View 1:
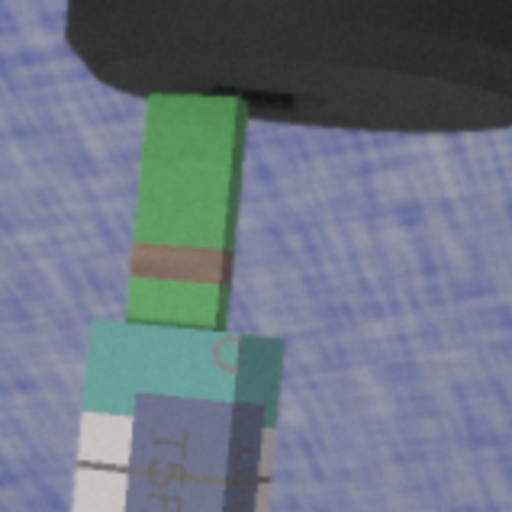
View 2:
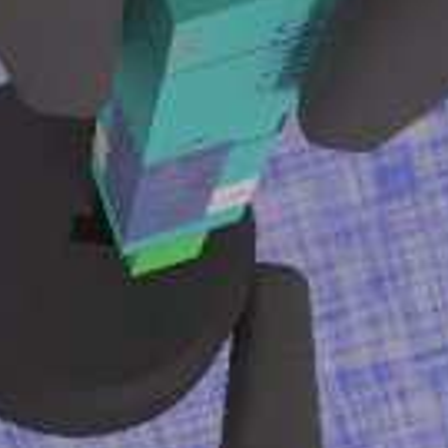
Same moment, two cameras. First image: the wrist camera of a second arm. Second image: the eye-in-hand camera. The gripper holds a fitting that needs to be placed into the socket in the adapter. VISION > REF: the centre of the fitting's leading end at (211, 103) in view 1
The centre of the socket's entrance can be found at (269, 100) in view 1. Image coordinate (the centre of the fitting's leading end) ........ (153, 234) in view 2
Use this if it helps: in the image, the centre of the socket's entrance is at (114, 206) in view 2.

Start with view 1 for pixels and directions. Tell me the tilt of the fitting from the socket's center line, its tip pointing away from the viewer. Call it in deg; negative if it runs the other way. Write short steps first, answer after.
If it were straight, the fitting would be seen about 82° from end-on
It's seen about 82° from end-on
Its rear end leans 82 - 82 = 0°
Answer: 0

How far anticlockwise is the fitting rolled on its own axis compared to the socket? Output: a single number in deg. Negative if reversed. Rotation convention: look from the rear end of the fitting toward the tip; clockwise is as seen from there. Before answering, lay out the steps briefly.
Across its tip, its midline runs from (168, 101) to (256, 105)
Matched to the socket, that would run from (163, 98) to (259, 108)
So it's rolled about 25° anticlockwise
Answer: 25

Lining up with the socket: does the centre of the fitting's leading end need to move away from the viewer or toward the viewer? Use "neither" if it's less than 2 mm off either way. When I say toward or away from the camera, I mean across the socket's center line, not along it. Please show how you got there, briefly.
View 1: tip at (211, 103), socket at (269, 100)
View 2: tip at (153, 234), socket at (114, 206)
Let g be the gap along the axis, d the offset away from view 1's camera, and s the offset to the right in view 1
s ≈ -4.0 mm
In view 1 it looks 0.6 mm out along the axis: 0.99 g + 0.14 d = 0.6
In view 2 it looks -2.0 mm out along the axis: 0.25 g + 0.96 d - 0.1 s = -2.0
Solving: g = 1.0 mm, d = -2.8 mm
Answer: Away
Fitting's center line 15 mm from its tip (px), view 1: (190, 316)
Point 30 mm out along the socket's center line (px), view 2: (131, 115)
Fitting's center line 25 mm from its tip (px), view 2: (173, 165)
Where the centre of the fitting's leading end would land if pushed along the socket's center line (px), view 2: (152, 237)
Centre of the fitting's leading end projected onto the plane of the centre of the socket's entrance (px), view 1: (213, 88)
